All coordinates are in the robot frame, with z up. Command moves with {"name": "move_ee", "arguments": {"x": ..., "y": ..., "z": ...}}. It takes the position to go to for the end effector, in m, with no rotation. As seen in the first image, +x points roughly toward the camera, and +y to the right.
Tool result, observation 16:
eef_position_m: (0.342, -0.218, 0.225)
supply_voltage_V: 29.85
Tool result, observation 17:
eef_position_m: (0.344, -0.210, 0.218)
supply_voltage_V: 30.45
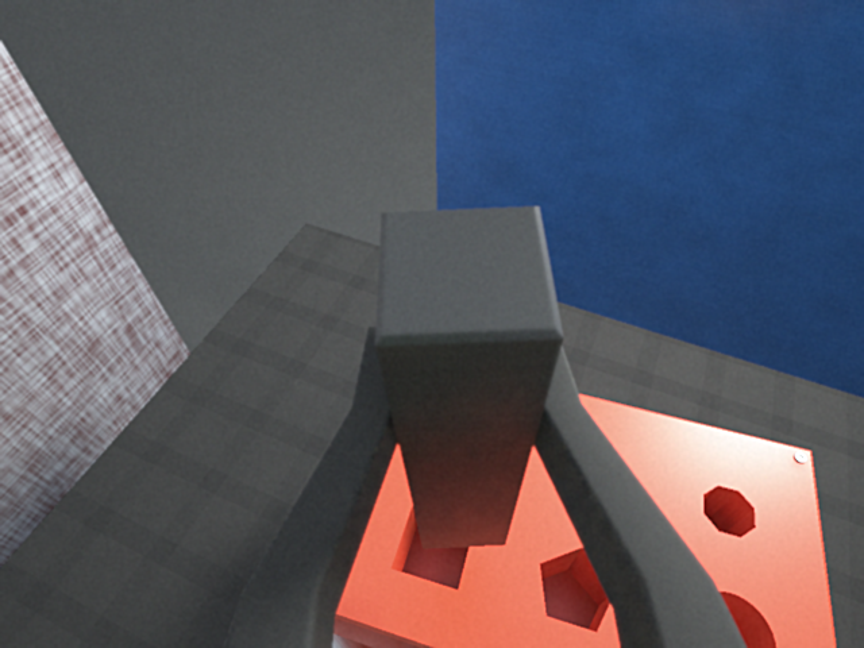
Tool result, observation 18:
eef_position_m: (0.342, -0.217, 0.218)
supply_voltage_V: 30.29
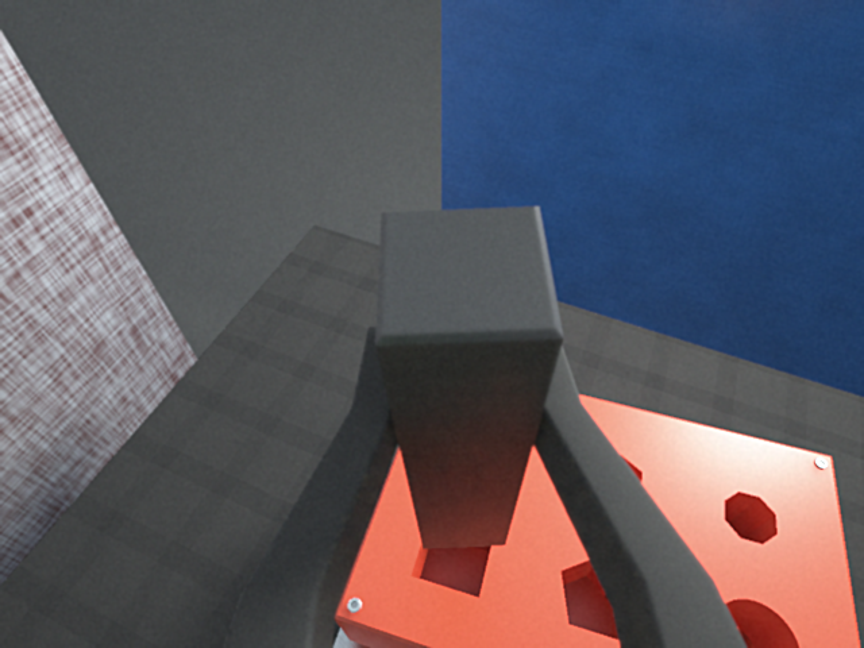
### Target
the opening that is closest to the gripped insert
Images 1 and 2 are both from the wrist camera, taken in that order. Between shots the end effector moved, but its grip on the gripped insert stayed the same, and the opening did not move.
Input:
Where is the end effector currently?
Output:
(0.342, -0.217, 0.218)

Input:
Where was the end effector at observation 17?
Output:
(0.344, -0.210, 0.218)

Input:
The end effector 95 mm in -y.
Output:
{"name": "move_ee", "arguments": {"x": 0.342, "y": -0.312, "z": 0.218}}
